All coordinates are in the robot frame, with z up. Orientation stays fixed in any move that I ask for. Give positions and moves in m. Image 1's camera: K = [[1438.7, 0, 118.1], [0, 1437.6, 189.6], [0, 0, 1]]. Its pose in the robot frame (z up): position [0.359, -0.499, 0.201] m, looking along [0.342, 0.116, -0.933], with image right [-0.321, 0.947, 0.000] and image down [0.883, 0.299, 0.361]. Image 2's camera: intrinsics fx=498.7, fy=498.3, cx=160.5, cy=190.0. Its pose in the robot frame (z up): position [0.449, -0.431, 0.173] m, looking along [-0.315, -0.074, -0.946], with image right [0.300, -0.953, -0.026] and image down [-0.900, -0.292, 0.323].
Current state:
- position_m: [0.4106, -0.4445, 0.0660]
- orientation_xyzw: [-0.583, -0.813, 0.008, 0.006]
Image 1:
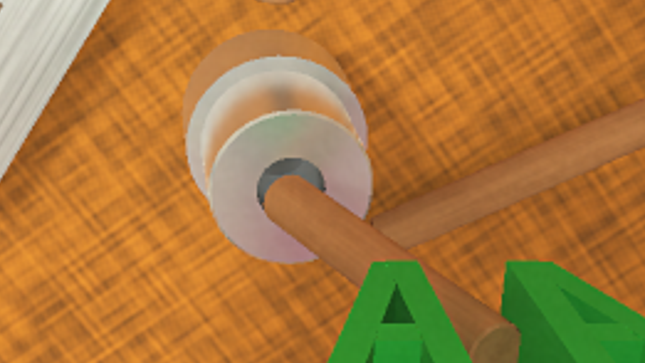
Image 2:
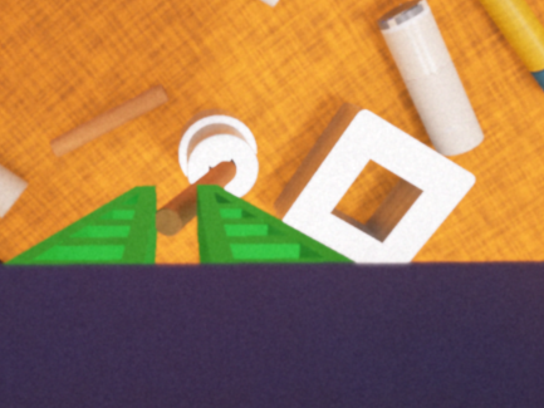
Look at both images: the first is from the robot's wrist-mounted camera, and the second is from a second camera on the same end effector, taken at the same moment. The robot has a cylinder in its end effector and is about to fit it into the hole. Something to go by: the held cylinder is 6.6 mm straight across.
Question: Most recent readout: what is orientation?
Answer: [-0.583, -0.813, 0.008, 0.006]
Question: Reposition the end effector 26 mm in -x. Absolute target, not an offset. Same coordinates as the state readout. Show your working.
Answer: Now at [0.4106, -0.4445, 0.0660]
Move by [-0.0260, 0.0000, 0.0000]
x: 0.4106 - 0.0260 = 0.3846
y: -0.4445 + 0.0000 = -0.4445
z: 0.0660 + 0.0000 = 0.0660
Answer: [0.3846, -0.4445, 0.0660]
